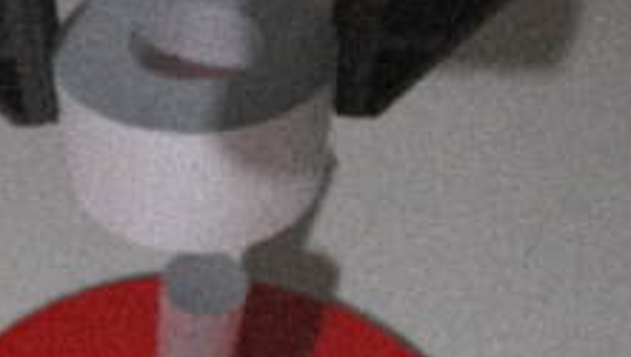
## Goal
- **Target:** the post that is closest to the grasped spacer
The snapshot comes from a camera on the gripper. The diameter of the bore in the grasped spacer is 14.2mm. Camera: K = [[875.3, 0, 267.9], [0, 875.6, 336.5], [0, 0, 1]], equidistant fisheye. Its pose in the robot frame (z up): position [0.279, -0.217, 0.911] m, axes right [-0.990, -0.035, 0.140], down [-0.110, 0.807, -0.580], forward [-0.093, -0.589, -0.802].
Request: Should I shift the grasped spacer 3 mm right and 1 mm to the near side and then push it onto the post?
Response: No. Swing the grasped spacer's rear end 5° right, pivoting on its bottom. Then make that move, and guide it straight on.
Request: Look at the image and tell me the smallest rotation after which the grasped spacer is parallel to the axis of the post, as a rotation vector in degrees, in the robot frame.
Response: [1, -5, 0]
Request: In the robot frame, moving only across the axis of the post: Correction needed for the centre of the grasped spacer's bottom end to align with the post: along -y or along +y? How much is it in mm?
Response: +y, 1 mm
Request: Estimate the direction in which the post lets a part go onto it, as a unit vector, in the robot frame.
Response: [0.00, 0.00, -1.00]
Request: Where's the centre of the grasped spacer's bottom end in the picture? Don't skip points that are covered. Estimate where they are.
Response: (197, 158)
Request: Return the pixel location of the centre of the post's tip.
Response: (204, 281)
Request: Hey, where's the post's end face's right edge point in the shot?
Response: (247, 286)
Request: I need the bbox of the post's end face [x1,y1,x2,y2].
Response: [161, 248, 247, 316]
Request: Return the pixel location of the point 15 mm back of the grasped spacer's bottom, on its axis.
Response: (195, 57)
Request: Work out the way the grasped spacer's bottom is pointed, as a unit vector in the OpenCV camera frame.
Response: [-0.04, 0.57, 0.82]
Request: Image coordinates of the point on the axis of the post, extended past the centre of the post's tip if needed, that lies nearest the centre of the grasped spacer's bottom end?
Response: (220, 167)
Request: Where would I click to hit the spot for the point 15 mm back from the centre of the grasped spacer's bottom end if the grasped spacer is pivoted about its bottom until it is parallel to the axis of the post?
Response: (209, 57)
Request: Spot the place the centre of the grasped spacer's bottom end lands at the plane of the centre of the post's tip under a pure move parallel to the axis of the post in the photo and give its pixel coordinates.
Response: (184, 272)
